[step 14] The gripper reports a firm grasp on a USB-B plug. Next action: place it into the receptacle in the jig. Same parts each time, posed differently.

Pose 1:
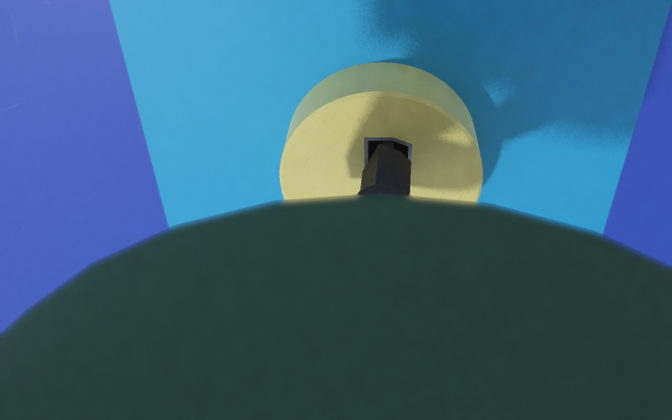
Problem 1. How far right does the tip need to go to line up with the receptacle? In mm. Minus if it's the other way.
0

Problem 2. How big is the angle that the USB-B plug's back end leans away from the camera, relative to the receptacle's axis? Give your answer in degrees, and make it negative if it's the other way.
7.2

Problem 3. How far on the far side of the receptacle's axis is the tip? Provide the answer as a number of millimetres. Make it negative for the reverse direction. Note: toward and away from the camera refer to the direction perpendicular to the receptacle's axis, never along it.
0

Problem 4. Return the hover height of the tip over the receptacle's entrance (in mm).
1 mm

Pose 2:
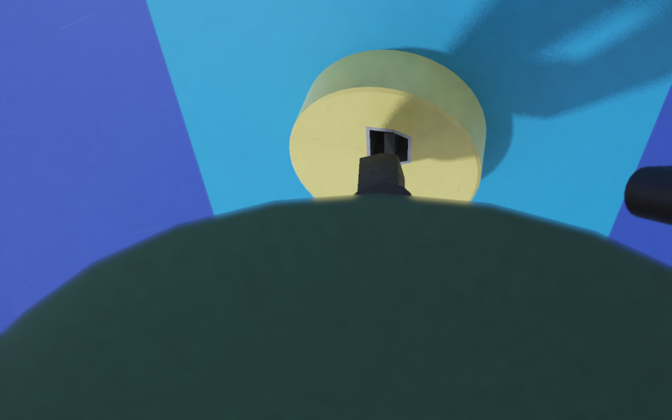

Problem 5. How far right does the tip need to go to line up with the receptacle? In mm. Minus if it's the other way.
0

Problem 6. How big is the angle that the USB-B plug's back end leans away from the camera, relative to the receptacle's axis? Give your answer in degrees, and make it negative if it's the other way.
-12.1

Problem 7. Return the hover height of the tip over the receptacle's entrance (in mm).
6 mm

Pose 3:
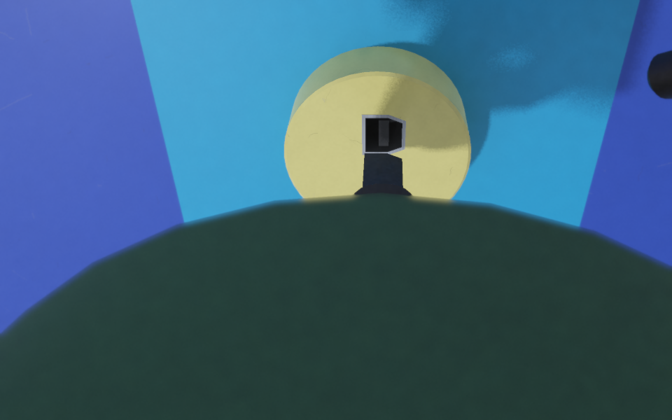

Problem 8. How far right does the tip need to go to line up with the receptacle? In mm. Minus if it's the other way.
0

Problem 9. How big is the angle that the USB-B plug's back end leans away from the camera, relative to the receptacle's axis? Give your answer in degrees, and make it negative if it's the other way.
0.0

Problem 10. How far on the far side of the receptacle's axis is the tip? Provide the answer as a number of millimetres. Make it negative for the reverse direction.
0

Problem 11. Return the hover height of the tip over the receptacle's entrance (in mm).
13 mm

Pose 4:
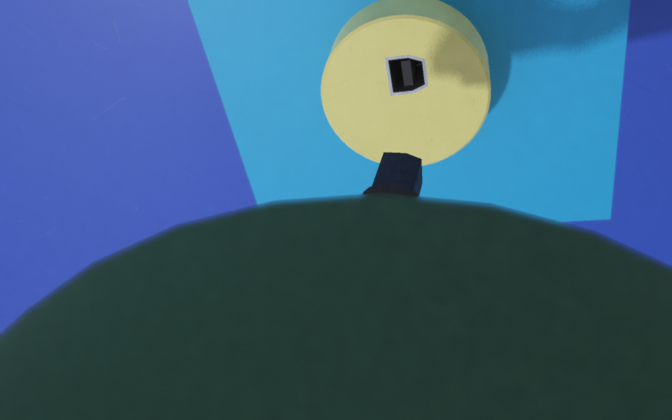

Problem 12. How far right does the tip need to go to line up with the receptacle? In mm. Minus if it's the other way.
-2

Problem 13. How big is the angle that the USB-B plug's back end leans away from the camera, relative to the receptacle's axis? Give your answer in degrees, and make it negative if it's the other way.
1.3

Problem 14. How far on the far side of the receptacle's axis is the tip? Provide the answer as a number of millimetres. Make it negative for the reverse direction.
3

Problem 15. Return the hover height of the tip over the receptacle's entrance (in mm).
35 mm

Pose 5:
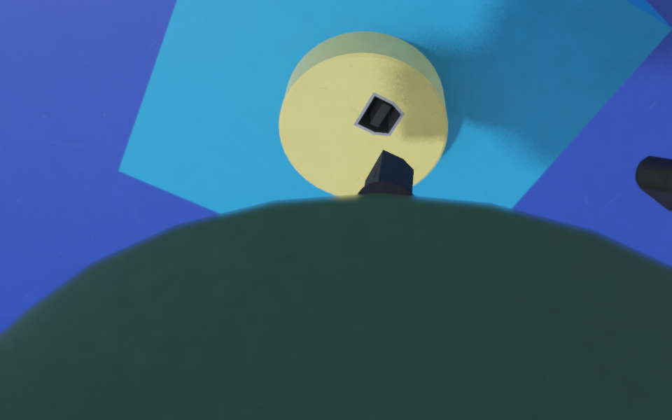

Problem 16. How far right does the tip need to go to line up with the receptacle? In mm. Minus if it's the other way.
-2

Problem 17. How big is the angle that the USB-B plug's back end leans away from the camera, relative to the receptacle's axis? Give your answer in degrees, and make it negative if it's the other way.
-2.4

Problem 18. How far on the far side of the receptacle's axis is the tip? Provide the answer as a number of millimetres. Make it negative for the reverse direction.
-4

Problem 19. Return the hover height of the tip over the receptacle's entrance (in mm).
29 mm

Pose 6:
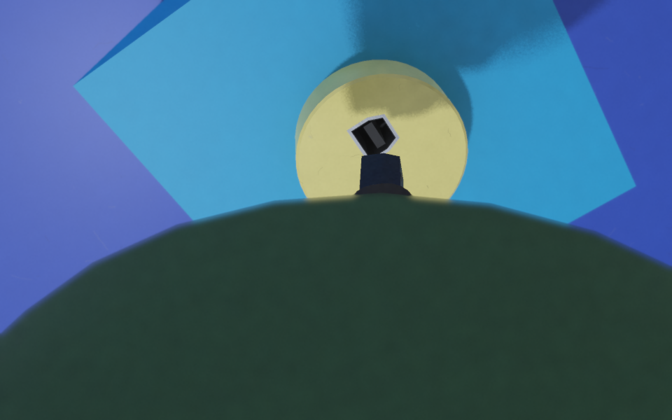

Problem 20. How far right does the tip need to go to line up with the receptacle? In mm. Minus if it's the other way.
1

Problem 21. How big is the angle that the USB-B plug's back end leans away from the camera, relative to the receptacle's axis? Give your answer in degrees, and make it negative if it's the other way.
6.9

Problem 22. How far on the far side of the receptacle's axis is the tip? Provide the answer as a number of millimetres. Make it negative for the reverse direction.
-2

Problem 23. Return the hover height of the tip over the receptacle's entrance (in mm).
23 mm

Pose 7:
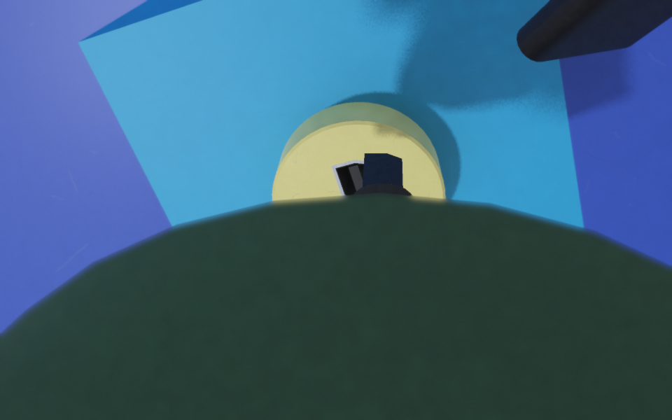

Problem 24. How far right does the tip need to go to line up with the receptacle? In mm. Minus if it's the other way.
-6

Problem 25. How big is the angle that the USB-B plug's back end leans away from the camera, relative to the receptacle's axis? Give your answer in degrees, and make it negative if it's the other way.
8.8

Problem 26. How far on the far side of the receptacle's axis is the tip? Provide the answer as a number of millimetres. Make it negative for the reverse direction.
-11

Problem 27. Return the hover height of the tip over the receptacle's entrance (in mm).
18 mm
